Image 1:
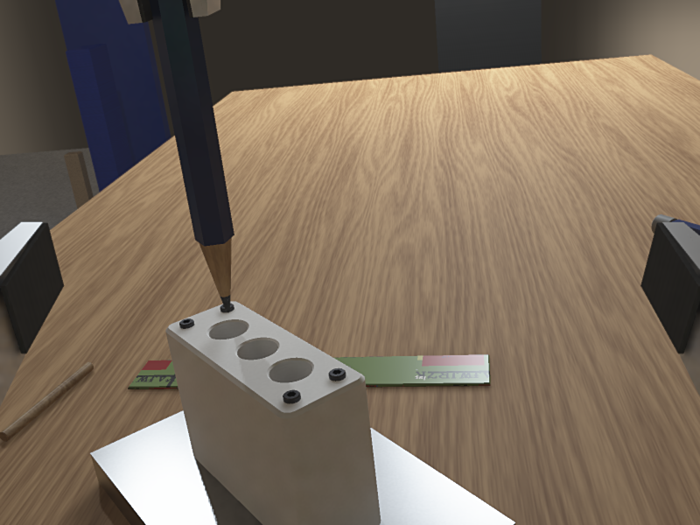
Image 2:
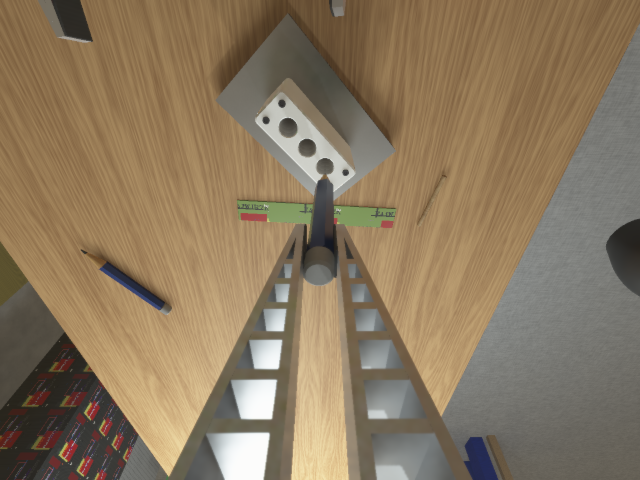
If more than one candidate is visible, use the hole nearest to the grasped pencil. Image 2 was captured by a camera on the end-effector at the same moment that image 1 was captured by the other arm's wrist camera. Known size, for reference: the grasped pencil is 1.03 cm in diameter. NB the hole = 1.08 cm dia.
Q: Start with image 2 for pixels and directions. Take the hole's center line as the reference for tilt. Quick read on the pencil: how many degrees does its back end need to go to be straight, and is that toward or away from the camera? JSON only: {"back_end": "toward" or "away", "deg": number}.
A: {"back_end": "away", "deg": 5}

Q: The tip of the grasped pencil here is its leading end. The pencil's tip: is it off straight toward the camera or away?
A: Away, by 5°.

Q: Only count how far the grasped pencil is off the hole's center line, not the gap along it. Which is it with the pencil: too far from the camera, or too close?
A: Too far from the camera, 3.1 mm.

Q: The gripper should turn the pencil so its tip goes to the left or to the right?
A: So the tip goes to the left.

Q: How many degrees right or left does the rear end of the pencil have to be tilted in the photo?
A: 2° right.
